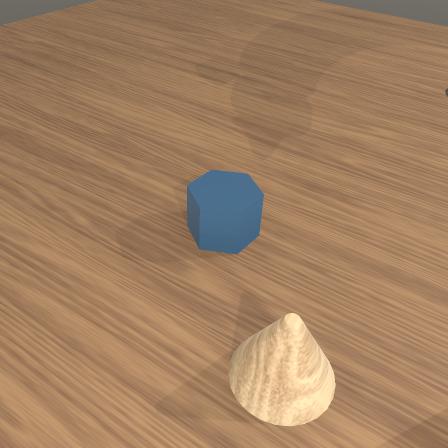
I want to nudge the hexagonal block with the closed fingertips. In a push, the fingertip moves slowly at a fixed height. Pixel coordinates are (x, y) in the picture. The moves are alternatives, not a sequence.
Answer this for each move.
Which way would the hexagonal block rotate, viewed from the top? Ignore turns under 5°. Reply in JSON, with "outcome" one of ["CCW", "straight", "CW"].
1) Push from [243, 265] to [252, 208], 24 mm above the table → {"outcome": "CCW"}
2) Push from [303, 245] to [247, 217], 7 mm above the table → {"outcome": "CCW"}
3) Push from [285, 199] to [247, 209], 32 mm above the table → {"outcome": "CW"}
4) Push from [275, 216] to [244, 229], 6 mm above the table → {"outcome": "CW"}
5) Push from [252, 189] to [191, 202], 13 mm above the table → {"outcome": "CCW"}
